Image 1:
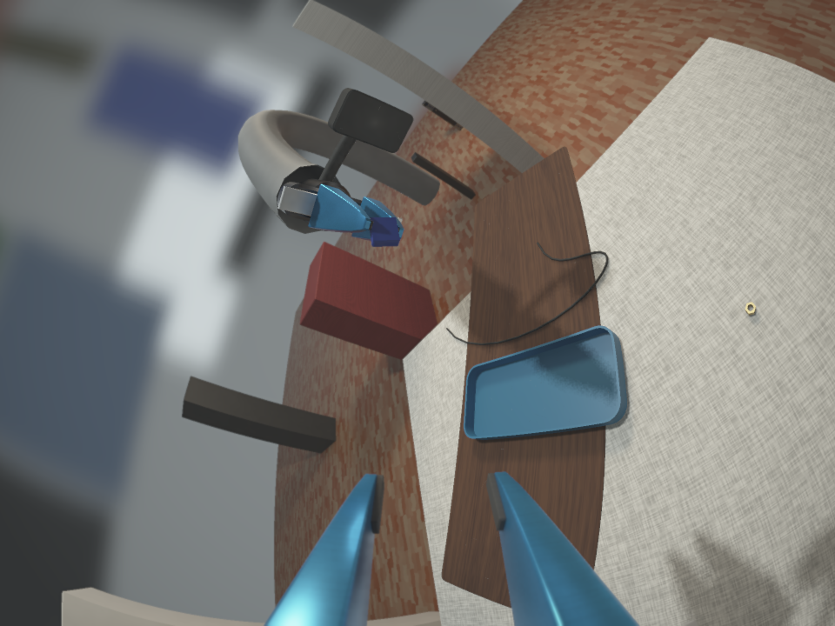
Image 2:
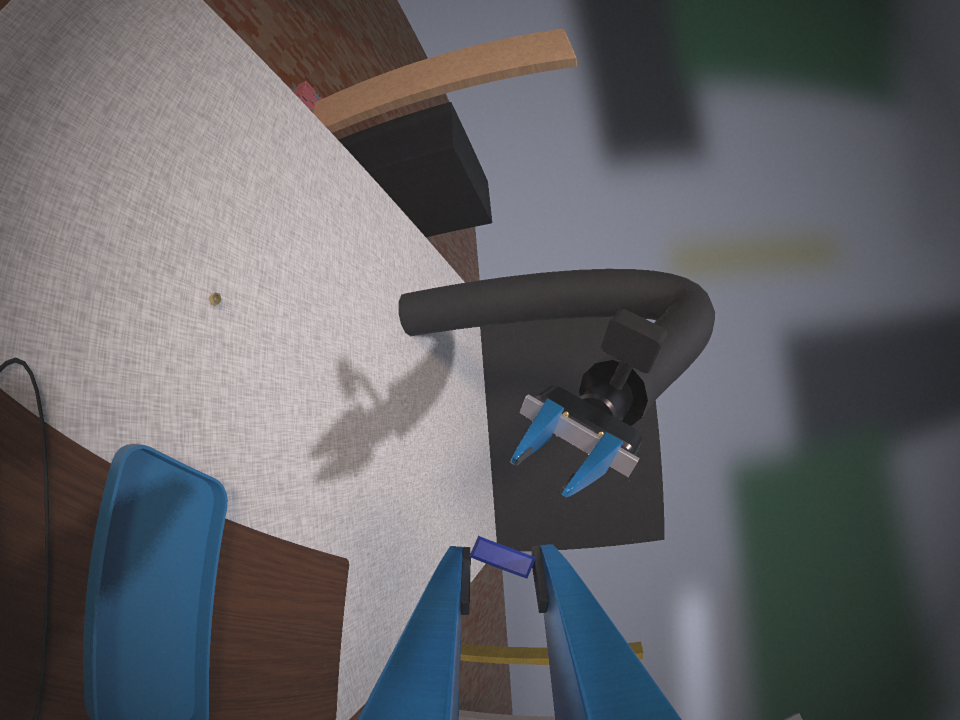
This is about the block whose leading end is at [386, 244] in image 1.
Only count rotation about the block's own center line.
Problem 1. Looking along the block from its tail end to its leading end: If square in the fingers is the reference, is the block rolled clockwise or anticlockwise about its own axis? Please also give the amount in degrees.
22 degrees clockwise
